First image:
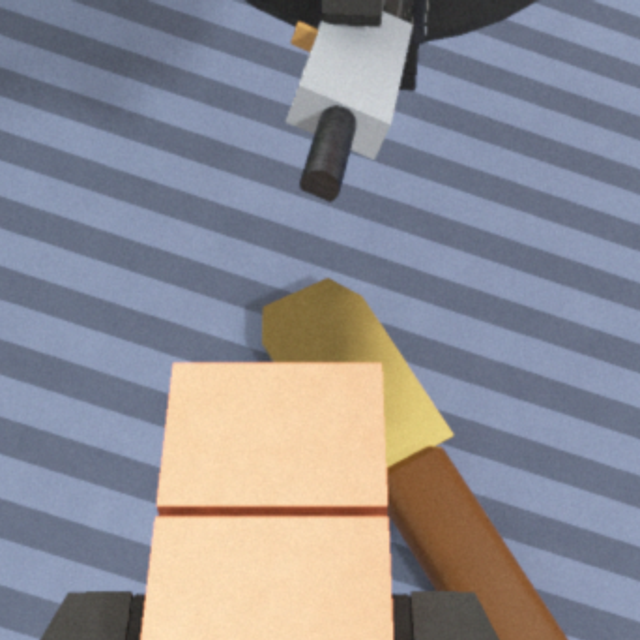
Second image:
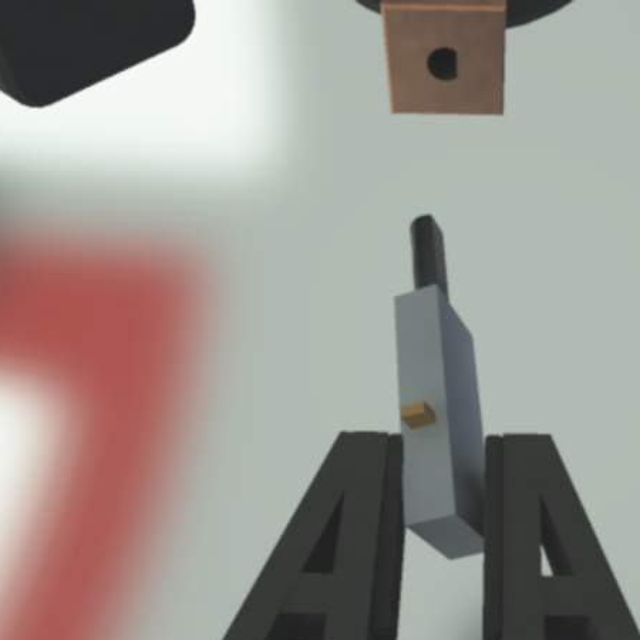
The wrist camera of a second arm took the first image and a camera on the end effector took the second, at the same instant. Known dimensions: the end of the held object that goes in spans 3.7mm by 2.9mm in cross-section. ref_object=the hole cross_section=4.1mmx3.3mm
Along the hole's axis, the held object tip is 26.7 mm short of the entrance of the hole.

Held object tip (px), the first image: [319, 187]
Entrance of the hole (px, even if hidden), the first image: [281, 425]
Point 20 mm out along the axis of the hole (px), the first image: [287, 243]
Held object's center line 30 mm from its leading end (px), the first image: [362, 36]
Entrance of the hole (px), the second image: [445, 64]
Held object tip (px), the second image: [427, 226]
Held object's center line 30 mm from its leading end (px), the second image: [449, 503]
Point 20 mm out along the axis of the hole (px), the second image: [436, 164]
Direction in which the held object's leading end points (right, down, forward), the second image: [-0.11, -0.83, 0.55]
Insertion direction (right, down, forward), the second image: [0.00, -0.74, 0.67]
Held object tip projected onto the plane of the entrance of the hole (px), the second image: [440, 84]
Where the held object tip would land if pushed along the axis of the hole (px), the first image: [318, 419]
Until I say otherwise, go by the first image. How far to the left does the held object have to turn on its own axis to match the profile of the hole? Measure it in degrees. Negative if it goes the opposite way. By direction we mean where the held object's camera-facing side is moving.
20
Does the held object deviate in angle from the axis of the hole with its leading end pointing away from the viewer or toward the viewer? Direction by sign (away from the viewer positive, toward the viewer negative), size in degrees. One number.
-6
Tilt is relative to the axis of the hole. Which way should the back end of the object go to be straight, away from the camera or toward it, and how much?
Toward the camera, 6 degrees.
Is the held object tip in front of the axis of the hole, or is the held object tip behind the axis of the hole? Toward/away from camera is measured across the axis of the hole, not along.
In front
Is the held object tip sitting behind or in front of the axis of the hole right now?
In front
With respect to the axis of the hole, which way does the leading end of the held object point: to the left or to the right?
Left
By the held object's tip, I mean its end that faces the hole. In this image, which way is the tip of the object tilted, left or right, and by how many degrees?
Left, 9 degrees
